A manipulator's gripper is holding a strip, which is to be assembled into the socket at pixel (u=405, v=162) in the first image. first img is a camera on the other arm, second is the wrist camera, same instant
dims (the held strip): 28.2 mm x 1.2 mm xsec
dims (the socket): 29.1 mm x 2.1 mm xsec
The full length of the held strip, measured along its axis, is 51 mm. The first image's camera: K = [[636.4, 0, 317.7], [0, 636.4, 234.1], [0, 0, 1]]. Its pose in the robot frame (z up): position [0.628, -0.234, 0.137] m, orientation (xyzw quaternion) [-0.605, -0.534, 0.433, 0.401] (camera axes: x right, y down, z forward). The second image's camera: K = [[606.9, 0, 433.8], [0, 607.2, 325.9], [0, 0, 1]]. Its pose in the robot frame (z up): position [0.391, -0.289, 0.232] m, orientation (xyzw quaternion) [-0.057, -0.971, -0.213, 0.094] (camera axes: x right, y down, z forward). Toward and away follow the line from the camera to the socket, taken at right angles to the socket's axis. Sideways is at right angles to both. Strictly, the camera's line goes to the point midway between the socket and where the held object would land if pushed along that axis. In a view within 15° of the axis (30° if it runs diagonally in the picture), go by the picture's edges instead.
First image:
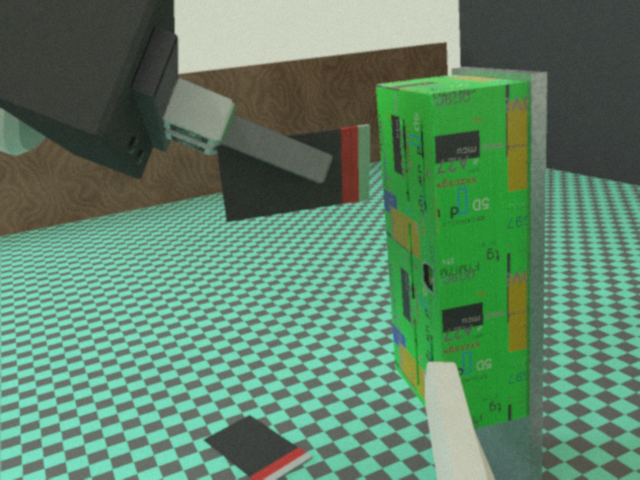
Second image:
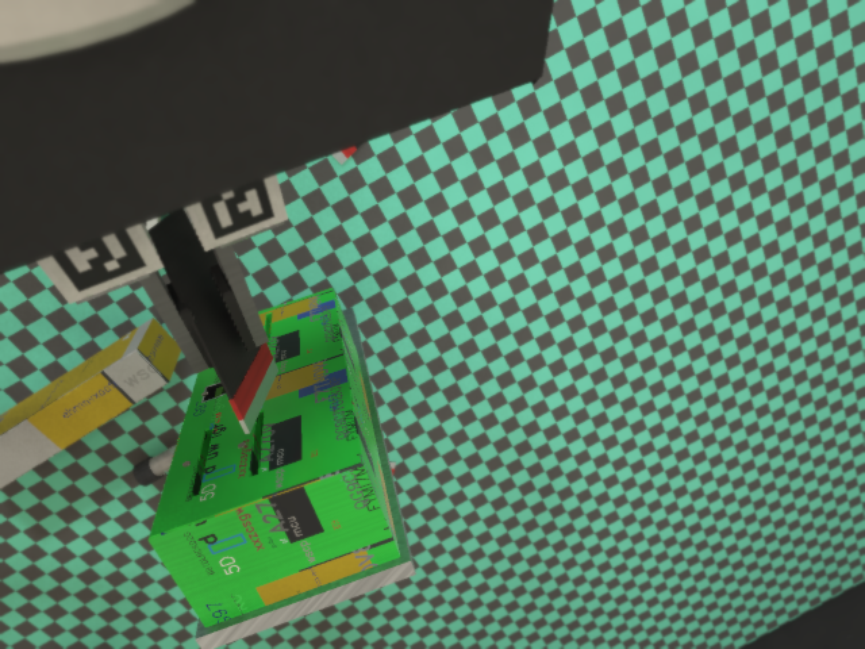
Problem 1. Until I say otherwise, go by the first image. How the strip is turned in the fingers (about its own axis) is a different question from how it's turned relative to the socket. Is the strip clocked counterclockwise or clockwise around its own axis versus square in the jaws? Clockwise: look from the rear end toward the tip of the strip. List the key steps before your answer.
Across its tip, its midline runs from [369, 199] to [369, 125]
Square in the fingers, that would run from [375, 203] to [363, 123]
So it's rolled about 28° clockwise
=> Clockwise
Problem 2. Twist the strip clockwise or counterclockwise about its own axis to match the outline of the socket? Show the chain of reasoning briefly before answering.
Across its tip, its midline runs from [369, 199] to [369, 125]
Matched to the socket, that would run from [372, 202] to [366, 122]
So it's rolled about 13° clockwise
=> Counterclockwise
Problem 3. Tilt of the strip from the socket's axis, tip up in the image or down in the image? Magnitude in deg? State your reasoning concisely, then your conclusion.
Tip at [369, 163]
50 mm back along its center line: [225, 184]
If it were straight, that would be at [225, 184]
The difference has a component of 0.0 px up in the image
At about 3.04 px/mm, that's 0.0 / 3.04 = 0.0 mm
Its rear end leans asin(0.0 / 50) = 0° that way
=> 0 degrees
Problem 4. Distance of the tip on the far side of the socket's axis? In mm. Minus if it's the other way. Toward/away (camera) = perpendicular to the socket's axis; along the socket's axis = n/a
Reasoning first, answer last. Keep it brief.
The first image: tip at [369, 163], socket at [405, 162]
The second image: tip at [263, 399], socket at [257, 440]
Let g be the gap along the axis, d the offset away from the first image's camera, and s the offset downward in the first image
s ≈ -1.6 mm
In the first image it looks 12.5 mm out along the axis: 0.94 g + 0.35 d = 12.5
In the second image it looks 5.7 mm across the axis (right is positive): 1.0 d + 0.07 s = 5.7
Solving: g = 11.1 mm, d = 5.8 mm
=> 5.8
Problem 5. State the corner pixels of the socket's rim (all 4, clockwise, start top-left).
[402, 119], [404, 120], [409, 204], [407, 202]
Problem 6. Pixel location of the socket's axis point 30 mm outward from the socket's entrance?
[321, 175]
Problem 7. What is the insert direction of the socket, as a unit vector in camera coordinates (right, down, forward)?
[0.97, -0.16, 0.20]
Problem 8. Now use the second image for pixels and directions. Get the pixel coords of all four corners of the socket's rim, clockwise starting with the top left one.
[256, 412], [263, 410], [258, 473], [249, 476]
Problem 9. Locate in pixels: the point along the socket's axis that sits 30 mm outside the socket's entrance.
[210, 344]
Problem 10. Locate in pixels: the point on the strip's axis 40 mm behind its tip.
[197, 257]
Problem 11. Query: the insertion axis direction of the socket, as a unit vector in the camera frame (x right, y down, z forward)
[0.25, 0.86, 0.45]
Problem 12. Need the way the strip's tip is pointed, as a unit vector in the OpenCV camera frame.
[0.25, 0.86, 0.45]
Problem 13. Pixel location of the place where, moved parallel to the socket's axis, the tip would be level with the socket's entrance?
[279, 433]
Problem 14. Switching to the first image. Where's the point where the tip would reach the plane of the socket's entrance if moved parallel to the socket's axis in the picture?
[399, 158]
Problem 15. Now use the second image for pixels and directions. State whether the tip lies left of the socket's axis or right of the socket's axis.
Right
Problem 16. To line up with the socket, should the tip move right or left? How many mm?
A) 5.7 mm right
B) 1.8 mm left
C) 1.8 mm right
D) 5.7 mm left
D
